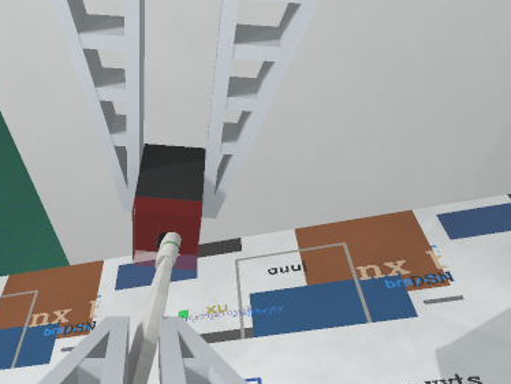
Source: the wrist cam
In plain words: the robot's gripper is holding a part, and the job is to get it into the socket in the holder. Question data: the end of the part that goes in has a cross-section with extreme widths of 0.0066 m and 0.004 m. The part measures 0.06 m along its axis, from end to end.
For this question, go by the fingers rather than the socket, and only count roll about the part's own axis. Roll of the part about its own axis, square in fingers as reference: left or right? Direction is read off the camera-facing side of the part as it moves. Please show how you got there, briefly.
Across its tip, its midline runs from [163, 237] to [178, 243]
Square in the fingers, that would run from [163, 239] to [178, 241]
So it's rolled about 22° right
=> Right
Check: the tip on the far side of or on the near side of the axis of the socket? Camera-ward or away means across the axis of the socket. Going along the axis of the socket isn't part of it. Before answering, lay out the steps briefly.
Tip at [171, 240], socket at [165, 242]
Gap along the axis ≈ 11.0 mm
Pushed straight in, it lands at [174, 211]
Its miss has a component of 31.8 px to the near side
Scale that way ≈ 2.71 px/mm
Offset = 31.8 / 2.71 = 11.7 mm
=> Near side
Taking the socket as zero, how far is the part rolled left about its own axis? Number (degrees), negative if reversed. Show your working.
Across its tip, its midline runs from [163, 237] to [178, 243]
Matched to the socket, that would run from [163, 239] to [178, 241]
So it's rolled about 22° right
=> -22
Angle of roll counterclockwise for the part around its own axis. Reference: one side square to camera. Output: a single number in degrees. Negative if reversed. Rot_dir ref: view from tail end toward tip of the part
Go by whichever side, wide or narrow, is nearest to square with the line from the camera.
-14
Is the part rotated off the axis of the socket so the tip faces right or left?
Right
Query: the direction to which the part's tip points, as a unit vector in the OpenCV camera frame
[0.19, -0.76, 0.62]
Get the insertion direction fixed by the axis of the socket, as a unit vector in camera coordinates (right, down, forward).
[0.09, -0.76, 0.65]
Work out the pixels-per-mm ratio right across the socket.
3.6
